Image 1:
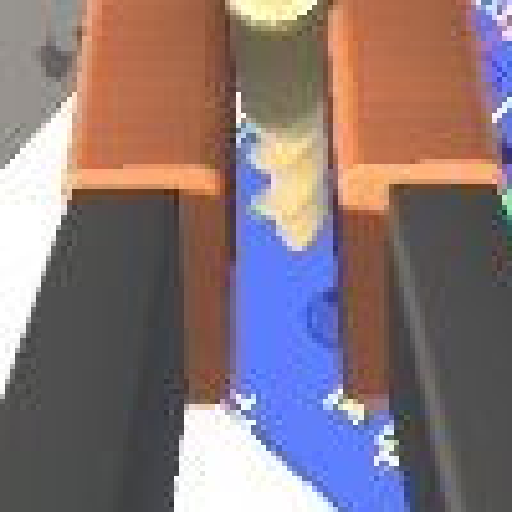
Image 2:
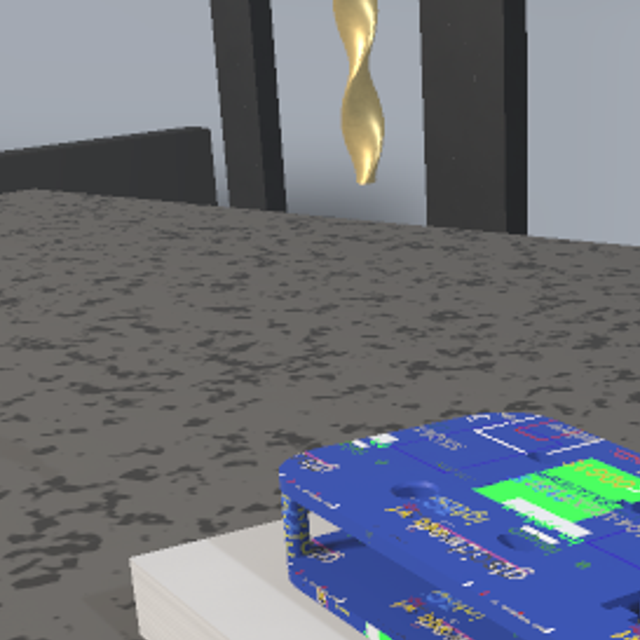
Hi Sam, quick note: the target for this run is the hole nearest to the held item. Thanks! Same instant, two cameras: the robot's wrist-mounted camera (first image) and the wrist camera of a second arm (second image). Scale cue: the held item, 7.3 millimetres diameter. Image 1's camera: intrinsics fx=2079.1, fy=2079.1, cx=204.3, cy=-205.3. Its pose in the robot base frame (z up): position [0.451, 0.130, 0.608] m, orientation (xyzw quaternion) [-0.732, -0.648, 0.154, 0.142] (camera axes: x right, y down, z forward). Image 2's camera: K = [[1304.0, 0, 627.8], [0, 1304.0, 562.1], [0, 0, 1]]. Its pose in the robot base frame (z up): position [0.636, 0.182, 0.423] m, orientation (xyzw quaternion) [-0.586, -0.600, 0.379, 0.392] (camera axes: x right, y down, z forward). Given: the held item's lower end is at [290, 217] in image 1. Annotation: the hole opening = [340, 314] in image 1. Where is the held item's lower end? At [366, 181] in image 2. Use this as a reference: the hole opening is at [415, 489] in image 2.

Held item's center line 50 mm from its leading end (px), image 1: [281, 78]
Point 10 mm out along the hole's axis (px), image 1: [342, 300]
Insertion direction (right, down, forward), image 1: [0.04, 0.41, 0.91]
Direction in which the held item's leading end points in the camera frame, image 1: [0.05, 0.41, 0.91]
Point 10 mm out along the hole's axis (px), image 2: [412, 439]
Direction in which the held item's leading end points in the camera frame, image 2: [-0.02, 0.92, 0.40]
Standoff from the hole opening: 56.6 mm
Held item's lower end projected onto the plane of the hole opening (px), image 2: [382, 487]
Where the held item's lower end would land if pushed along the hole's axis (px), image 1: [292, 314]
